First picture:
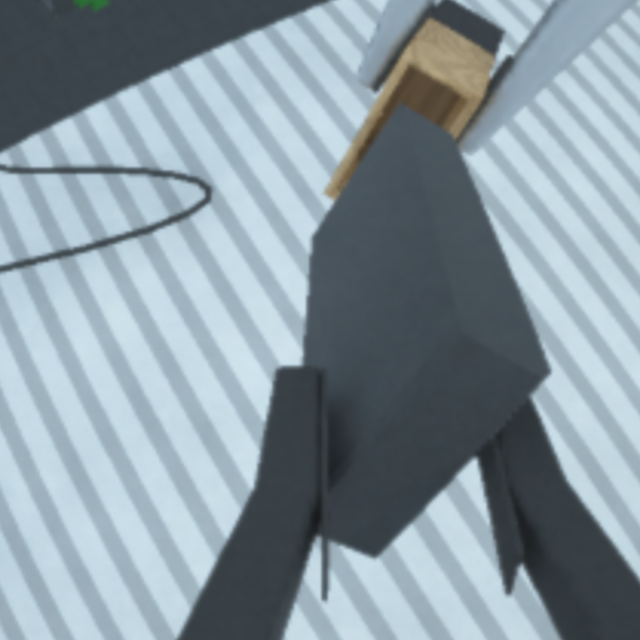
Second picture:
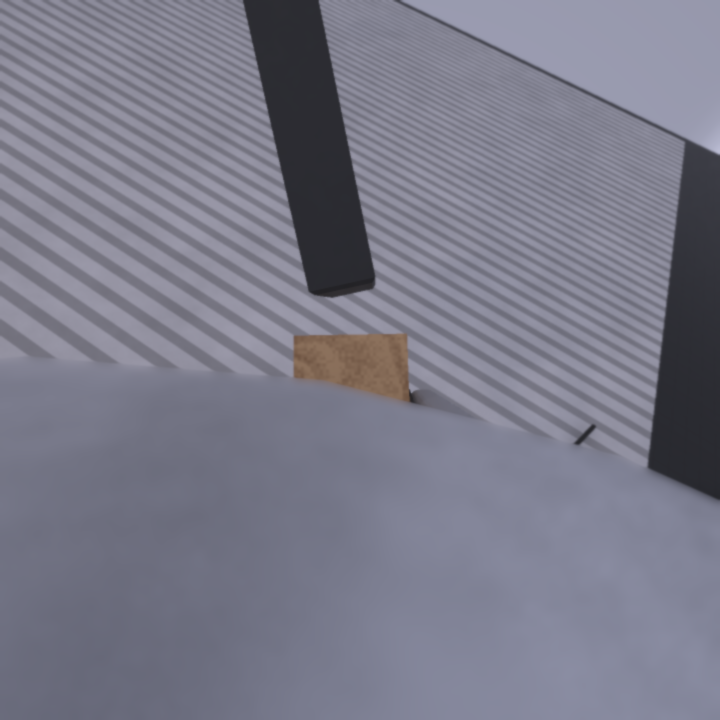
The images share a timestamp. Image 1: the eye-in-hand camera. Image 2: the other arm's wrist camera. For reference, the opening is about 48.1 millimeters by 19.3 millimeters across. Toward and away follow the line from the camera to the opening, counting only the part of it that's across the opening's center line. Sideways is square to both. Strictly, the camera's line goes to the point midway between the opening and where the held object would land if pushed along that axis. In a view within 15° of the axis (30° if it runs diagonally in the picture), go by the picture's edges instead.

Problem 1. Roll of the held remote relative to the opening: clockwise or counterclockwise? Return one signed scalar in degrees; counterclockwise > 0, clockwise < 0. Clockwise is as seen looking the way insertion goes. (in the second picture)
-4
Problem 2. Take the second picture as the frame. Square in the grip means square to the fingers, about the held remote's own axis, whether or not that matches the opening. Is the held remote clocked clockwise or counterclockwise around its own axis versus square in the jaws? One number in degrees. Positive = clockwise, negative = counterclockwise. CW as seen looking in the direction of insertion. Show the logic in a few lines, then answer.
Across its tip, its midline runs from (324, 296) to (372, 286)
Square in the fingers, that would run from (326, 295) to (369, 287)
So it's rolled about 30° clockwise
=> +30
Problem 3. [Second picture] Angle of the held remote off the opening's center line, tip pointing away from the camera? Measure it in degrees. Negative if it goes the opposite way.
+14
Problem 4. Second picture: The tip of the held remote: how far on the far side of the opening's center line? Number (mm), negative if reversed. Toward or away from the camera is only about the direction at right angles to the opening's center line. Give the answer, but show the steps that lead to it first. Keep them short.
The second picture: tip at (348, 291), opening at (351, 351)
The first picture: tip at (380, 185), opening at (397, 148)
Let g be the gap along the axis, d the offset away from the second picture's camera, and s the offset to the right in the second picture
s ≈ -0.6 mm
In the second picture it looks 17.5 mm out along the axis: 0.99 g - 0.14 d = 17.5
In the first picture it looks 11.1 mm out along the axis: 0.46 g + 0.89 d - 0.04 s = 11.1
Solving: g = 18.1 mm, d = 3.1 mm
=> +3.1
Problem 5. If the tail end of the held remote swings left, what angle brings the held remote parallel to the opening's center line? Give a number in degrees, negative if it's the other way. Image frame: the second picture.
-11
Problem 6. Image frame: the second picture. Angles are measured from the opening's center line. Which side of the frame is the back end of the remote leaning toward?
Left
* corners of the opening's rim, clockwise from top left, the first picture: (407, 65), (468, 101), (388, 223), (333, 191)
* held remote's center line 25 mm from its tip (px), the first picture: (385, 222)
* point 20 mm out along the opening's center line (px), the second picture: (350, 282)
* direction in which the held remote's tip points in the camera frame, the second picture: [0.21, 0.97, 0.12]
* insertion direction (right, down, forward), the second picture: [0.02, 0.99, -0.12]
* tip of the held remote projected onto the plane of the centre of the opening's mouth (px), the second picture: (349, 352)
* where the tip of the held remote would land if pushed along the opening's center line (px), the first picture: (394, 157)
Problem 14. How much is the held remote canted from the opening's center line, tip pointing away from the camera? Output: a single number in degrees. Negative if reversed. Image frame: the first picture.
+13
